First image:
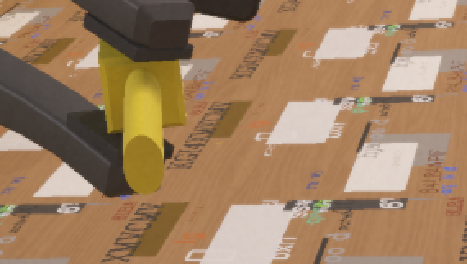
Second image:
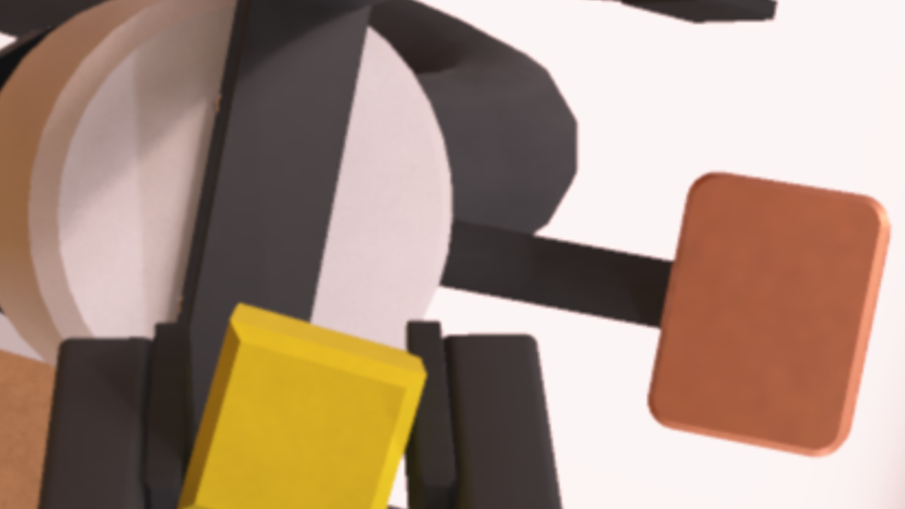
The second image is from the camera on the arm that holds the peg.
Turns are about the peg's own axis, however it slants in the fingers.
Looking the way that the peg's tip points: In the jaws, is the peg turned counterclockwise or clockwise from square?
clockwise
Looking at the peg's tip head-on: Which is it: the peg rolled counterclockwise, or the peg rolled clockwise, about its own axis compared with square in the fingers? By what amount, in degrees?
counterclockwise, 16.4°
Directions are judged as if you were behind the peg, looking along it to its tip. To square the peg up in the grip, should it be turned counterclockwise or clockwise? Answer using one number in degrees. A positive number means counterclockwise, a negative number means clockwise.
16.4
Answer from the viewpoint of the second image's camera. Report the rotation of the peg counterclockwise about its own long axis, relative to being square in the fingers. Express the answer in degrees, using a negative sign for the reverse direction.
-16.4
